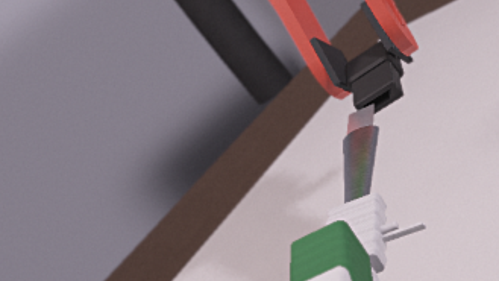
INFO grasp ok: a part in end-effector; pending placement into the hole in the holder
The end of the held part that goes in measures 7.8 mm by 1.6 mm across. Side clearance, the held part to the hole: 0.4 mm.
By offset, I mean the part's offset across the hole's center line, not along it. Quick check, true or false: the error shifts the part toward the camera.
False

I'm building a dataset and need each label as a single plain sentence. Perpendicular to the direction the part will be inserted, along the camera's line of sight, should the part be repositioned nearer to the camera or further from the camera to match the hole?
It should be repositioned nearer to the camera.

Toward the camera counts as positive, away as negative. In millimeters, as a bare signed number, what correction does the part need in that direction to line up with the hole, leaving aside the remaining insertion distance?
2

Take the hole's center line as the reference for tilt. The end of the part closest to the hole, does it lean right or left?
It leans right.

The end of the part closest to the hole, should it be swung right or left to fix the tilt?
It should be swung left.

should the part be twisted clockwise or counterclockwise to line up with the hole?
counterclockwise

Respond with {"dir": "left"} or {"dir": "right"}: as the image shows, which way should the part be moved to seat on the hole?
{"dir": "right"}

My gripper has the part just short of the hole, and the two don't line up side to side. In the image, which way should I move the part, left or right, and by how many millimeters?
Right, 5 mm
